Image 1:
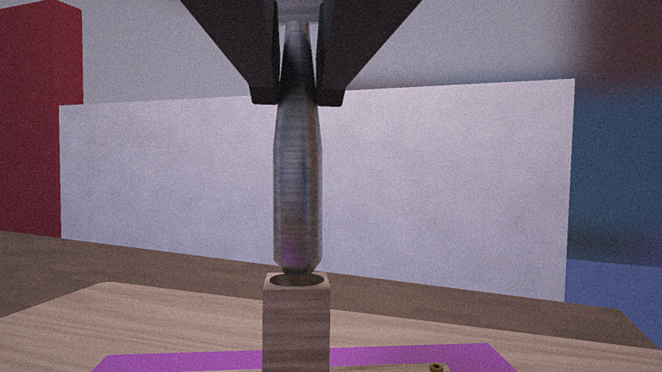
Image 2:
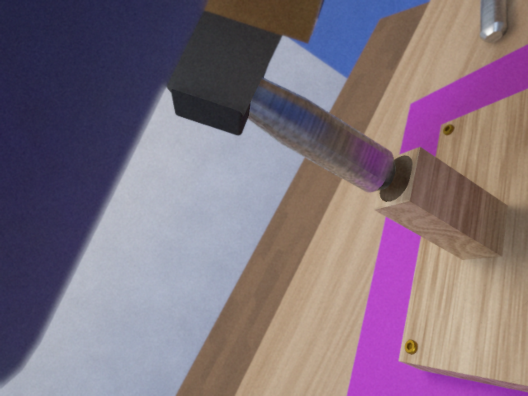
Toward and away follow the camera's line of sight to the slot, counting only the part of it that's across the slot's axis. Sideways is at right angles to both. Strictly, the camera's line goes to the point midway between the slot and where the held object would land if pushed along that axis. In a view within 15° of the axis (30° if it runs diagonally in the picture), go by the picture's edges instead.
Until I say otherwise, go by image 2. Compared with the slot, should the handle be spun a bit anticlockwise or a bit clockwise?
anticlockwise
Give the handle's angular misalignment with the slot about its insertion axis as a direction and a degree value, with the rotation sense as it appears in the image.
clockwise 12.6 deg
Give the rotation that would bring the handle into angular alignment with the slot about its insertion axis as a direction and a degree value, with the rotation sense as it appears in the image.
anticlockwise 12.6 deg
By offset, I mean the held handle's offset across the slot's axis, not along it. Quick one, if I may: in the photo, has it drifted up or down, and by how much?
Down, 1 mm
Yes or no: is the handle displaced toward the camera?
No
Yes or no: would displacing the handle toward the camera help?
Yes
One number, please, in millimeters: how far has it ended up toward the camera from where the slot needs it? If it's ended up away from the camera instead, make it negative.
-2 mm
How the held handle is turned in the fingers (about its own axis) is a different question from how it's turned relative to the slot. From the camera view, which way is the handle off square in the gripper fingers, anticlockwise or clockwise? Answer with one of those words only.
clockwise
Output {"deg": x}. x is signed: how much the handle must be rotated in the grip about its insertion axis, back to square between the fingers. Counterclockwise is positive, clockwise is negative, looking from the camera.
{"deg": 12.6}
